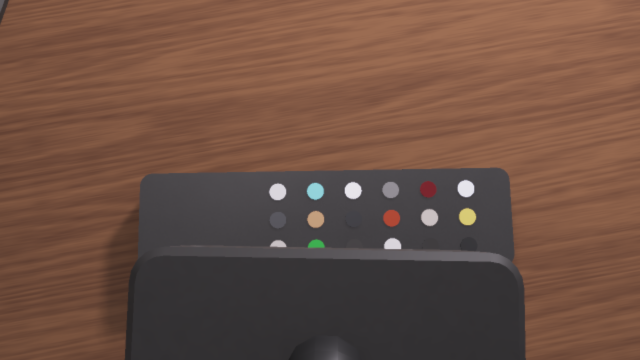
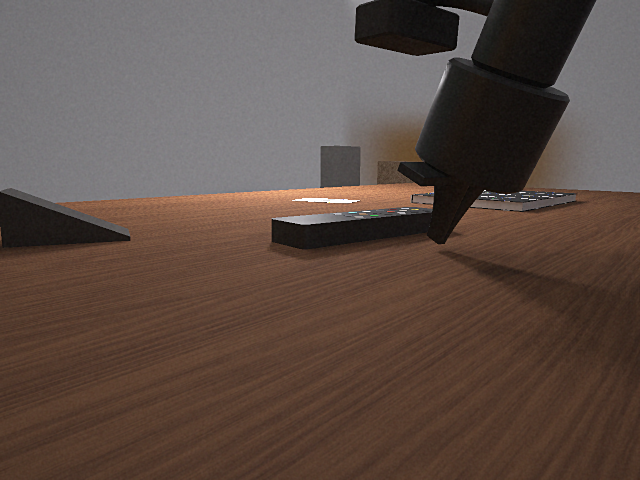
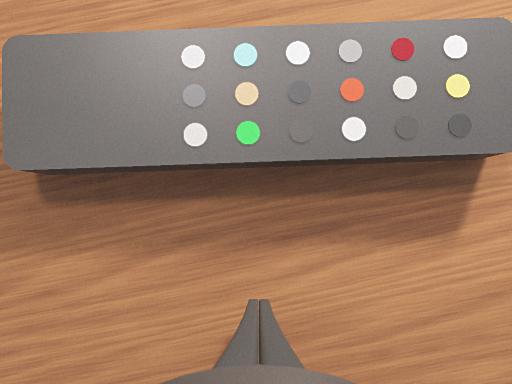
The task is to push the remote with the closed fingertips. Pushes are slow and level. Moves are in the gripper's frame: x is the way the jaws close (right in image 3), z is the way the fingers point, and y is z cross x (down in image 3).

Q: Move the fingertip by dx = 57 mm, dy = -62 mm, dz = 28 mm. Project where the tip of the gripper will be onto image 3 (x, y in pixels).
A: (430, 104)

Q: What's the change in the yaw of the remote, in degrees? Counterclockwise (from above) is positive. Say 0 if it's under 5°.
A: 14
